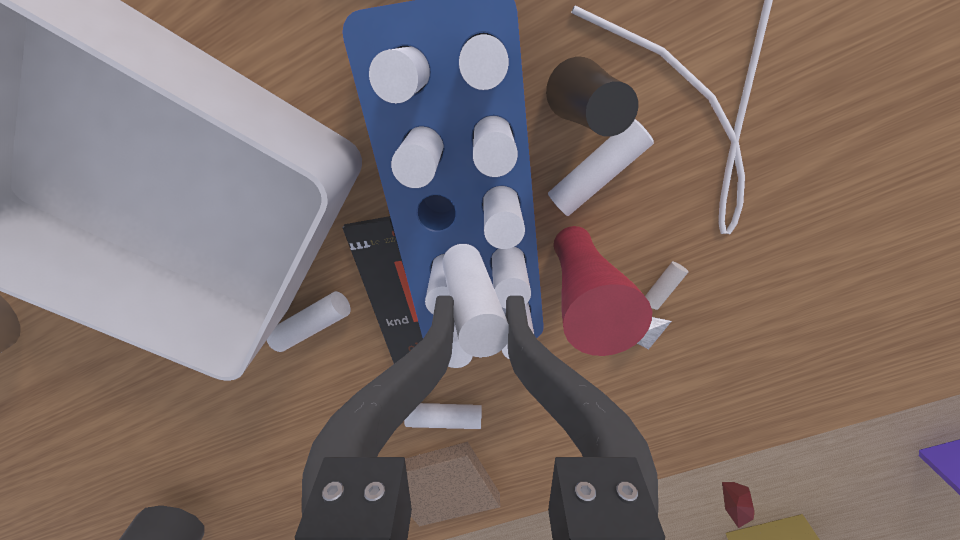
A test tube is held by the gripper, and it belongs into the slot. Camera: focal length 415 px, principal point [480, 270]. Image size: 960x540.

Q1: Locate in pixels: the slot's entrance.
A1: [436, 213]
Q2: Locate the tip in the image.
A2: [461, 260]
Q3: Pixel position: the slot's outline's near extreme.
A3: [439, 195]
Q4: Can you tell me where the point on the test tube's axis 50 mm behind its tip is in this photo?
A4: [481, 323]
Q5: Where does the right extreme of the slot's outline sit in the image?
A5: [455, 216]
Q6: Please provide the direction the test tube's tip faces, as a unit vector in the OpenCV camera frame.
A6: [-0.17, -0.45, 0.87]
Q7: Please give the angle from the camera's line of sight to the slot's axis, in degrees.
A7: 22 degrees
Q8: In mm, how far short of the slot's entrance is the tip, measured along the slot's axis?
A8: 30.4 mm
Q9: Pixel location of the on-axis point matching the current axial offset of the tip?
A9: [430, 239]
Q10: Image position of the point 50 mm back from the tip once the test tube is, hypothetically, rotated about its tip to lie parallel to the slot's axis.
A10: [456, 329]
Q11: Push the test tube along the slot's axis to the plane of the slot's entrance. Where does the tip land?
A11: [463, 232]
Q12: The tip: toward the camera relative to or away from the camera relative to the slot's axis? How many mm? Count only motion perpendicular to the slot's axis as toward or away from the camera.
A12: Away, 8.0 mm
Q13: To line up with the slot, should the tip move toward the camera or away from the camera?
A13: Toward
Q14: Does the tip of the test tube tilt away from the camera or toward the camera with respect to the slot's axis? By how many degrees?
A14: Away, 4 degrees
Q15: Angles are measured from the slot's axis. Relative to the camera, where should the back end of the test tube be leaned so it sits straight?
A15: Away from the camera
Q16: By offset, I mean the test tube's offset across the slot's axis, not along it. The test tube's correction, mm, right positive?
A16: -15.2 mm
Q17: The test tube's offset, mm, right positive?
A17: 15.2 mm
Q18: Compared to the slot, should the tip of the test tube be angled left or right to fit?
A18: Right.
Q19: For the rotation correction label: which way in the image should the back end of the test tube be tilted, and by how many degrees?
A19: Left, 9°
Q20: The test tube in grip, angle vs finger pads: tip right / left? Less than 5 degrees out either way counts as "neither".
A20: Left
